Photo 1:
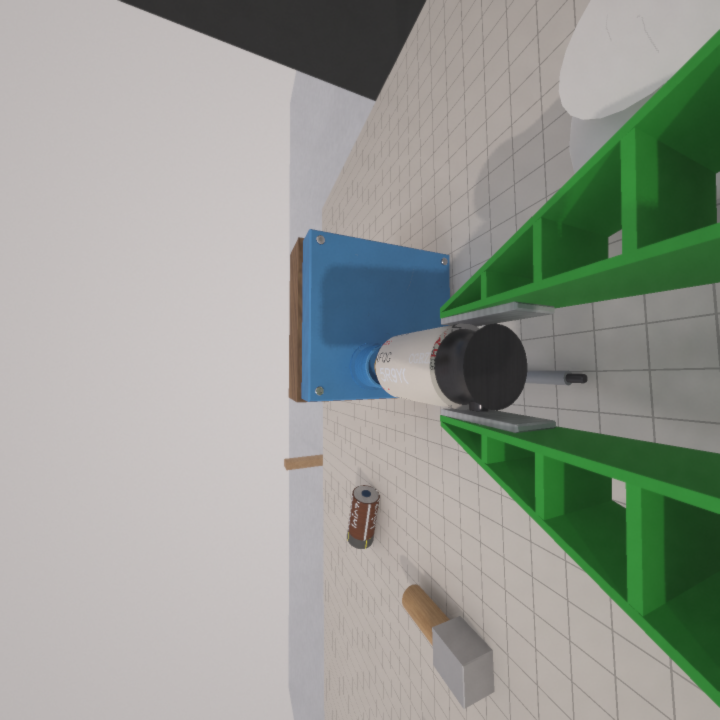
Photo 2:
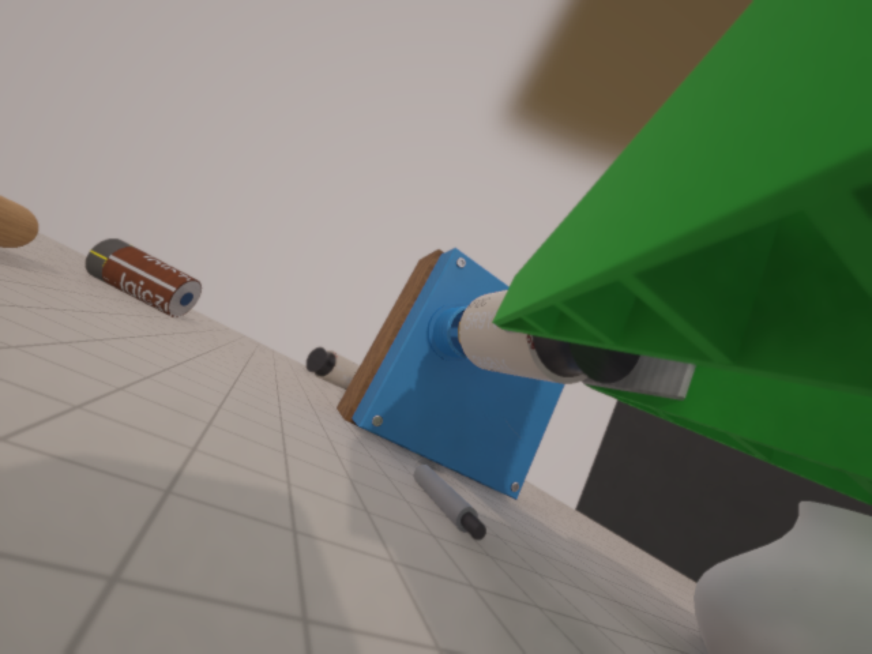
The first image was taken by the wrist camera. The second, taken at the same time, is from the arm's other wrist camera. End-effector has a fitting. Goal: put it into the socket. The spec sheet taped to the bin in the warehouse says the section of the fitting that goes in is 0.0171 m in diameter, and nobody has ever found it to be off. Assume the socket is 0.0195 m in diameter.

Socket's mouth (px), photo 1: (386, 366)
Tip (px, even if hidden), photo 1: (389, 366)
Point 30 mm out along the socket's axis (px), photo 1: (420, 366)
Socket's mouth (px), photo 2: (471, 332)
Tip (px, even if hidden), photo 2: (475, 332)
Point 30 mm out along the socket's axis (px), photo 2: (514, 331)
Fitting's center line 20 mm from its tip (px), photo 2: (503, 332)
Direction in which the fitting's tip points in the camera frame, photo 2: [-0.39, 0.02, 0.92]
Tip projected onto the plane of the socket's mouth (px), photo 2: (471, 332)
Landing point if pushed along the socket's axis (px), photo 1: (386, 366)

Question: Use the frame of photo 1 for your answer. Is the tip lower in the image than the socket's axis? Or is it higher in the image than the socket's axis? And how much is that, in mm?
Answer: 0.0 mm
